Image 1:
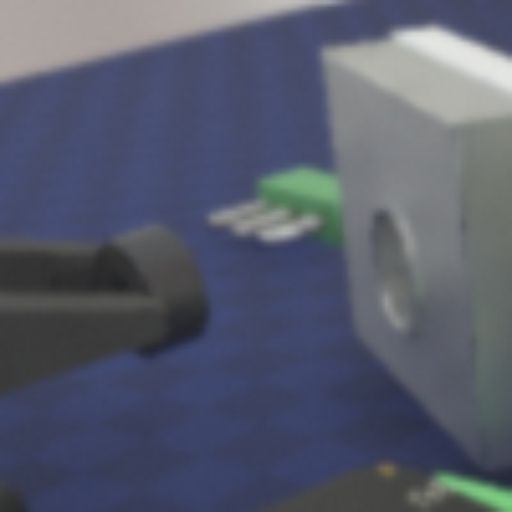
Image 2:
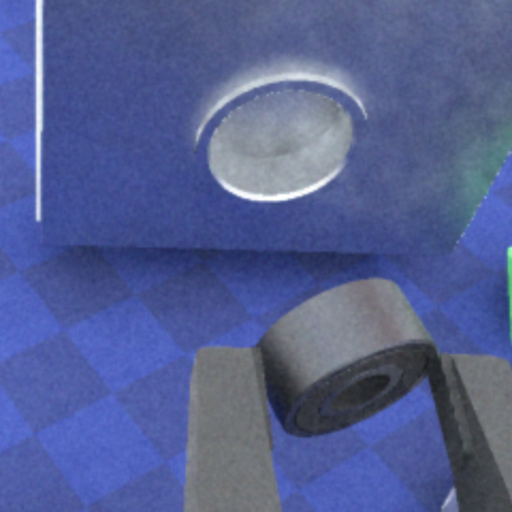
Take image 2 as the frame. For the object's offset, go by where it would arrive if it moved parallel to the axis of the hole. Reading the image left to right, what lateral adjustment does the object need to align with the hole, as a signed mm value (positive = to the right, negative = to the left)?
-1.8 mm

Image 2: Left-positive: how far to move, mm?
1.8 mm

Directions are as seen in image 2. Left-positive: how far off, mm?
-1.8 mm

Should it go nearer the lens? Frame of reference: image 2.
No

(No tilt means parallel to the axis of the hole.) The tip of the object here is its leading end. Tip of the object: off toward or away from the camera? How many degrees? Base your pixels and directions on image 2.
Toward, 9°

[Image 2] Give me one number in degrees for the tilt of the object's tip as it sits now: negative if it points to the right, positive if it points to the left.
+18°

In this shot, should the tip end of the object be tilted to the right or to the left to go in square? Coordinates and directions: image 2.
It should be tilted to the right.

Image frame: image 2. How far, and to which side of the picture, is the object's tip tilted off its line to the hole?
18° to the left
